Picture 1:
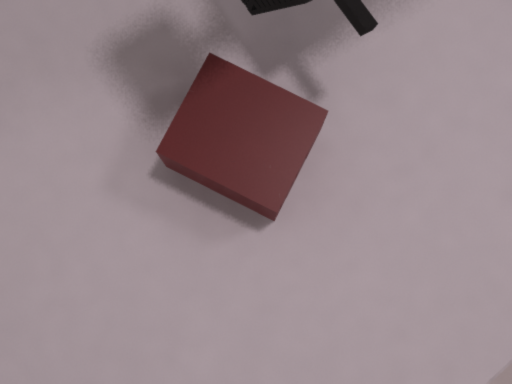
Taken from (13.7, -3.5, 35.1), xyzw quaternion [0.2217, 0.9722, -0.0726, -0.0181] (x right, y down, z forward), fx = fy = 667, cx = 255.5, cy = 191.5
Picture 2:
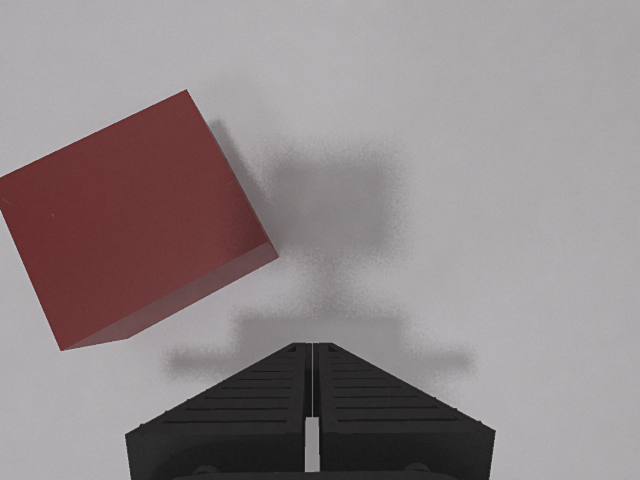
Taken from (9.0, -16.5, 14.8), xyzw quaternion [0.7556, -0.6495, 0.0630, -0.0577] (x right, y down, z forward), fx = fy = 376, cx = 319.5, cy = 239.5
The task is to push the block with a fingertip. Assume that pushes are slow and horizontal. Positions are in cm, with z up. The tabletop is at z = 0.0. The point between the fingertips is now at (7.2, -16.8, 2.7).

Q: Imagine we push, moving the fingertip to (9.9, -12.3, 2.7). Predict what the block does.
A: It slides along with almost no turn.
